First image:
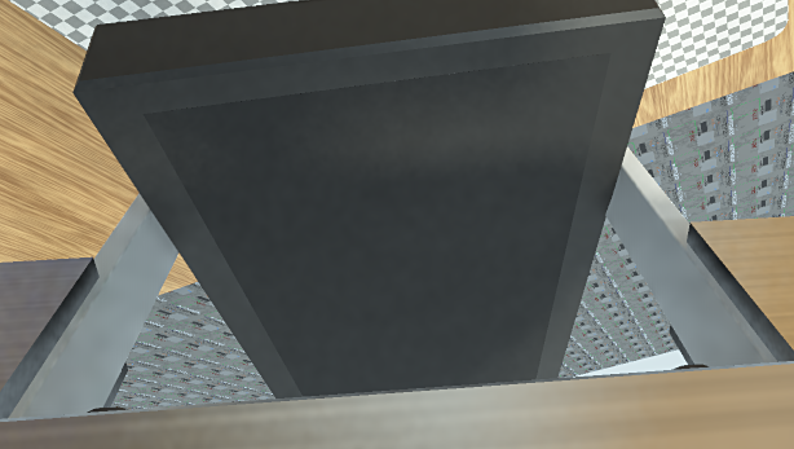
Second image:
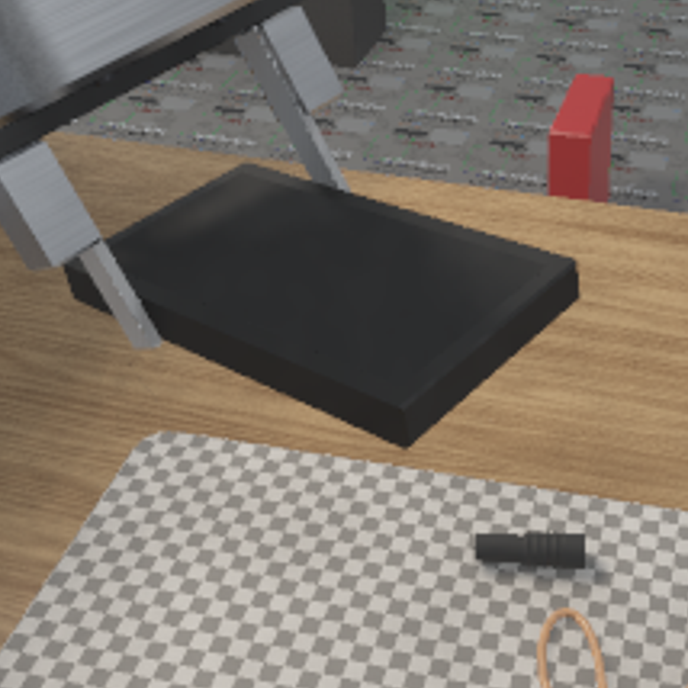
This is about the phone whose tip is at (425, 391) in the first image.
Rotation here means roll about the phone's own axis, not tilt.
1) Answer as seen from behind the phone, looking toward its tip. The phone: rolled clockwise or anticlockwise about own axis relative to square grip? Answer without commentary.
anticlockwise
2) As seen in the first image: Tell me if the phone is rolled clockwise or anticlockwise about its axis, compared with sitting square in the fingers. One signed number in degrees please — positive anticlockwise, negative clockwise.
+4
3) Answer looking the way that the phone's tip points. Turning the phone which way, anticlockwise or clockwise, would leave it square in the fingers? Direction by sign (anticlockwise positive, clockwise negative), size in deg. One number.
-4
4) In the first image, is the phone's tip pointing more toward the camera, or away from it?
away
